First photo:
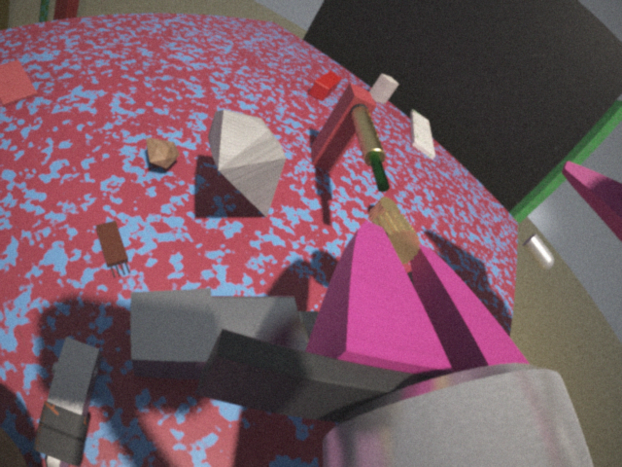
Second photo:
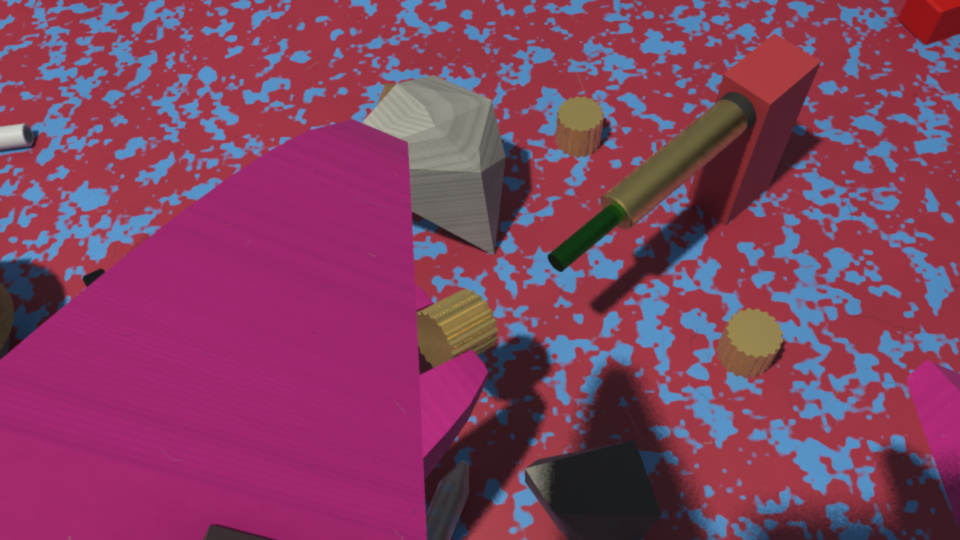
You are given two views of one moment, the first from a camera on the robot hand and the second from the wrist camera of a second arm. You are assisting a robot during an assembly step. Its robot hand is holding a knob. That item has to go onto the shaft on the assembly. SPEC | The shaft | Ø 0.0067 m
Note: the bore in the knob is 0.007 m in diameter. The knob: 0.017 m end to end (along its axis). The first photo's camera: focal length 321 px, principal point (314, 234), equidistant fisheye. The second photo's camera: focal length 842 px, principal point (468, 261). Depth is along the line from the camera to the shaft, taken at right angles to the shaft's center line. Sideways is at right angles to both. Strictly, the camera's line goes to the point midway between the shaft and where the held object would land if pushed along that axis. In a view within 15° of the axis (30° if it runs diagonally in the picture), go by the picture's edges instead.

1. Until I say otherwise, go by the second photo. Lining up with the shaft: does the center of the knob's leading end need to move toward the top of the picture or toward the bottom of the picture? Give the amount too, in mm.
down, 2.3 mm
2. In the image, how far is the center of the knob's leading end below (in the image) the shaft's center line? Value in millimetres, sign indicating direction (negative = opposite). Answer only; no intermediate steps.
-2.3
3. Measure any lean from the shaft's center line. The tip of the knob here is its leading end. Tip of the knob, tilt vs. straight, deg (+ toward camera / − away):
-14°
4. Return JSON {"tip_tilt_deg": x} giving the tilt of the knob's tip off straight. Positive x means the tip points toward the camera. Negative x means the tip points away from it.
{"tip_tilt_deg": -14}
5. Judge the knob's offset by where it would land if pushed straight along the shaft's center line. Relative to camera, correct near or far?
Near
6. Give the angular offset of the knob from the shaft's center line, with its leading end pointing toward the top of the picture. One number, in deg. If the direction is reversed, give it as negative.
-10
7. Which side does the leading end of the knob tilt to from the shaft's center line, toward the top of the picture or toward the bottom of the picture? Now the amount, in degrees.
down, 10 deg
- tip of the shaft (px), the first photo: (383, 187)
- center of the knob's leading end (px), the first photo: (388, 228)
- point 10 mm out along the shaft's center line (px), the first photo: (387, 200)
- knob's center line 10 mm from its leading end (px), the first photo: (395, 240)
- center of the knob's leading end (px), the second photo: (476, 318)
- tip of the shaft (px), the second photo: (555, 263)
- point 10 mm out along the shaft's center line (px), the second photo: (531, 282)
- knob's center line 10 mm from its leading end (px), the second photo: (450, 332)
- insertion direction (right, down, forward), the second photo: [0.74, -0.59, 0.32]
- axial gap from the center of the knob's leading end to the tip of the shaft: 29.2 mm
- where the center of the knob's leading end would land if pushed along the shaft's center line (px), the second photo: (547, 259)
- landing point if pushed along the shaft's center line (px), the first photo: (377, 187)
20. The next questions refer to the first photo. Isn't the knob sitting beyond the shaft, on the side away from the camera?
No
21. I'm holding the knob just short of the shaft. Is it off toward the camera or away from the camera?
It's off toward the camera.
